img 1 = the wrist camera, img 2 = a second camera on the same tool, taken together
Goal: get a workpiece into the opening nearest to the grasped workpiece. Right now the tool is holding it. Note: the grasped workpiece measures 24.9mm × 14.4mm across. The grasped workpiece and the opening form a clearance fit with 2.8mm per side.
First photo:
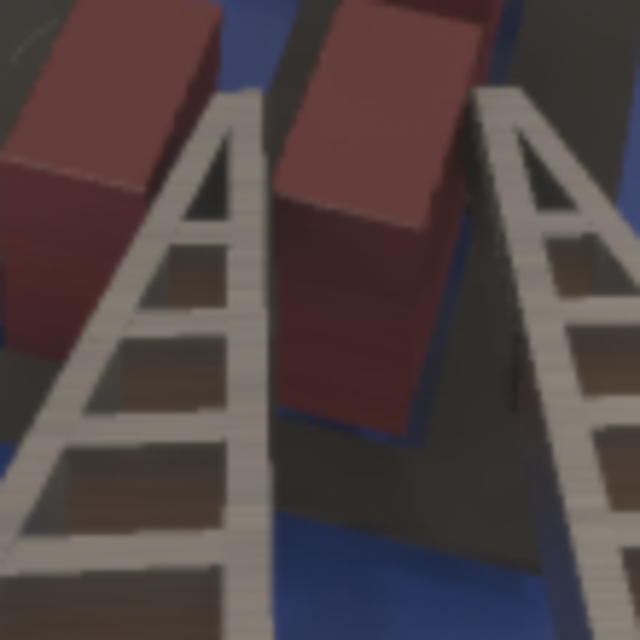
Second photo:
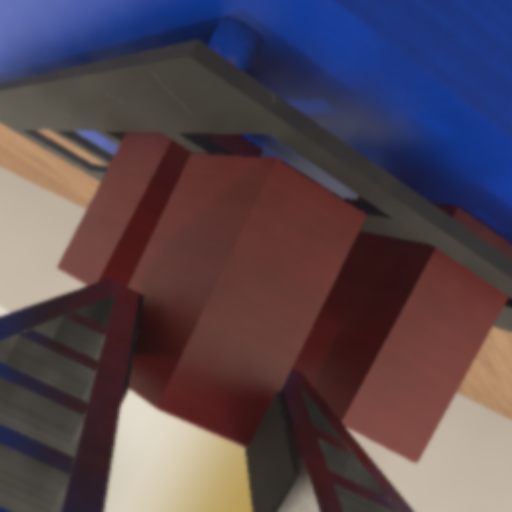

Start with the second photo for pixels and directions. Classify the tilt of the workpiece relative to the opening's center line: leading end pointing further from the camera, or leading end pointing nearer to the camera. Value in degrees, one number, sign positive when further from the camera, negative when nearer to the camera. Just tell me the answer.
0

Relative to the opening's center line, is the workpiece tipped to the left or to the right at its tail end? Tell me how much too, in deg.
Right, 2°

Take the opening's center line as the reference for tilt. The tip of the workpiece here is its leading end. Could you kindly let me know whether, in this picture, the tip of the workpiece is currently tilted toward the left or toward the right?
The tip is tilted toward the left.

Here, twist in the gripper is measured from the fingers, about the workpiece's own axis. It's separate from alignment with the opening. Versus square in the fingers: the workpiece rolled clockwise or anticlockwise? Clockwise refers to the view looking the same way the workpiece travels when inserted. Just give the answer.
Clockwise

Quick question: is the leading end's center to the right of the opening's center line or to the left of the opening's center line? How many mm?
0 mm

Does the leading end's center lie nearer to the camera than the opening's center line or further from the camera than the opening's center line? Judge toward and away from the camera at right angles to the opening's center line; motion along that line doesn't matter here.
Nearer

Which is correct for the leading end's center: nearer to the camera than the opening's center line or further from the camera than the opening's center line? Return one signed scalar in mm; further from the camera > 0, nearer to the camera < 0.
-3

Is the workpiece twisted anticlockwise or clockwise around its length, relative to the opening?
Clockwise
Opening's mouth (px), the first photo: (358, 298)
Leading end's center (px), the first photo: (364, 314)
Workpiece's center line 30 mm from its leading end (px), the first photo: (380, 121)
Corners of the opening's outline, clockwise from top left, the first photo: (303, 164), (478, 205), (422, 451), (224, 403)
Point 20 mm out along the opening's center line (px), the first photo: (375, 173)
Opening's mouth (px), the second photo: (277, 172)
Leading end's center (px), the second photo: (274, 180)
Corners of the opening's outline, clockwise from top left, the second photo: (176, 132), (269, 134), (393, 218), (283, 201)
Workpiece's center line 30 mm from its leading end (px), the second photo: (174, 387)
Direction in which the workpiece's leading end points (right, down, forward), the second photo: [0.44, -0.90, -0.05]
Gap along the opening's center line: 2 mm
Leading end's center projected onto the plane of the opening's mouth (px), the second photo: (280, 169)
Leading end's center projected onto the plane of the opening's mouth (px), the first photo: (363, 323)

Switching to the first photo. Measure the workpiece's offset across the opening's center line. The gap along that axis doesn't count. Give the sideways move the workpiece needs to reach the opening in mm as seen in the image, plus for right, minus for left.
-1 mm

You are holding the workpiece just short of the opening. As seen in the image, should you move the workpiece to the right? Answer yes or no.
No
